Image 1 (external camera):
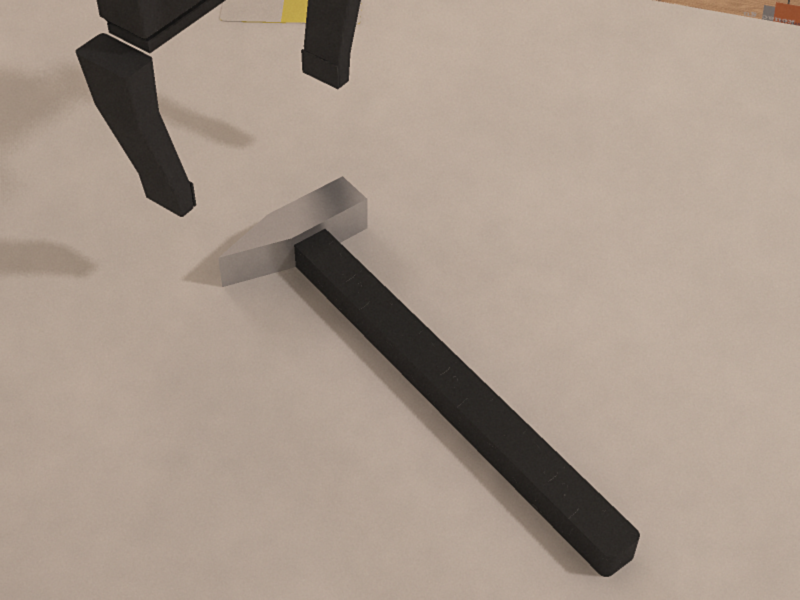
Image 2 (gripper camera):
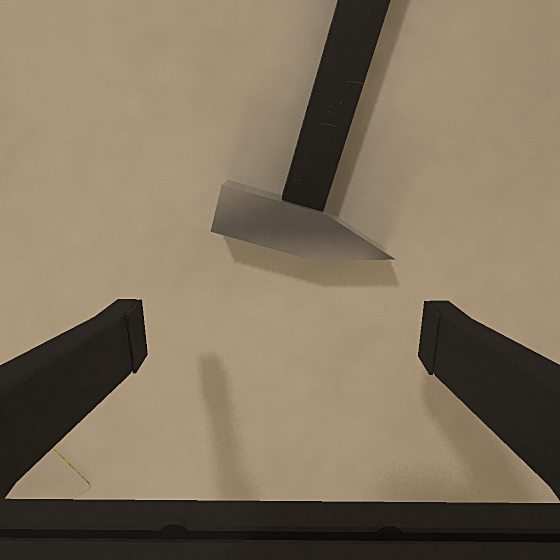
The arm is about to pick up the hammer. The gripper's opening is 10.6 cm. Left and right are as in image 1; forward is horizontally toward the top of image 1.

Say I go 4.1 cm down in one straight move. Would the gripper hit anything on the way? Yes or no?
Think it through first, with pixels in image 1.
Path of the gripper's tip: (252, 135) to (258, 196)
Height above the table: 5.4 cm to 1.4 cm
Nothing is in the way.
Answer: No
